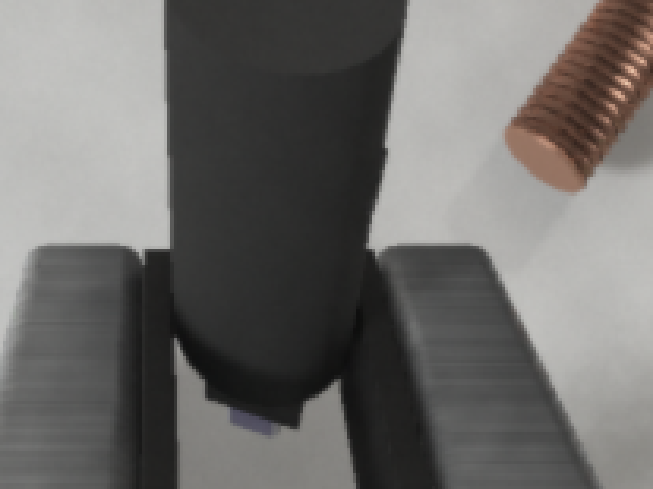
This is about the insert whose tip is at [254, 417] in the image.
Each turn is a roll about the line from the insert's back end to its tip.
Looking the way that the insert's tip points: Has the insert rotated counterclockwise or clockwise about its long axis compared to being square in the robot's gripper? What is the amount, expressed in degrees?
Clockwise, 19°

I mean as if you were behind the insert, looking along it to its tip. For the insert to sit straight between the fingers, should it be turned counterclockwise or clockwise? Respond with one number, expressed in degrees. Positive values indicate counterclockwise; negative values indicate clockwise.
19

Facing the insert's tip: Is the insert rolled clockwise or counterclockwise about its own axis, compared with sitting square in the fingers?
Counterclockwise
